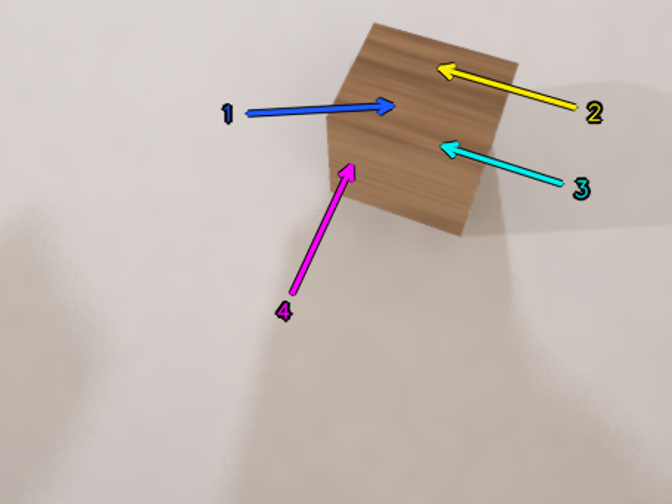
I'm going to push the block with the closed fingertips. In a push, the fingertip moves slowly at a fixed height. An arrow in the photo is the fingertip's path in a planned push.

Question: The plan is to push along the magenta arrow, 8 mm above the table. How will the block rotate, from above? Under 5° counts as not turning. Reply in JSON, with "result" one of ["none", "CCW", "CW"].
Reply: {"result": "CW"}
